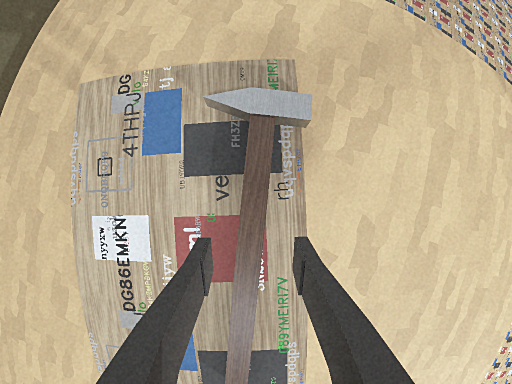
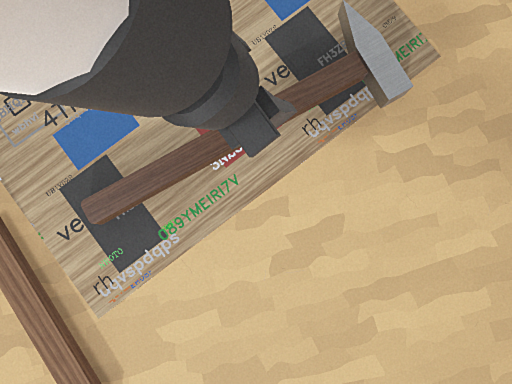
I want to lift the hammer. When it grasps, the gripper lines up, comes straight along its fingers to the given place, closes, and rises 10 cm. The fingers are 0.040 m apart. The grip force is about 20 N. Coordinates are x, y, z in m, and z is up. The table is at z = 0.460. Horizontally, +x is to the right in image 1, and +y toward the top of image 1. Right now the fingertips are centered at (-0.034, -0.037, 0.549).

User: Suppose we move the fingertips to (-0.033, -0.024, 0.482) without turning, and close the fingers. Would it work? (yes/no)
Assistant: no

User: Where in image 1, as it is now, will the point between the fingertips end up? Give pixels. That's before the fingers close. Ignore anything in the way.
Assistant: (253, 220)

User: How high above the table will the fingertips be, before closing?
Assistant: 0.022 m

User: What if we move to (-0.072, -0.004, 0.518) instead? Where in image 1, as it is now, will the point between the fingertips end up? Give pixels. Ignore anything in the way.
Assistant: (191, 190)

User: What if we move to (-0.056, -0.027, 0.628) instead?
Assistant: (144, 279)

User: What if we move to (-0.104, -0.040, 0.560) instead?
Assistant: (112, 259)

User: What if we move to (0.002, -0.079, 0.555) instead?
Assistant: (322, 333)
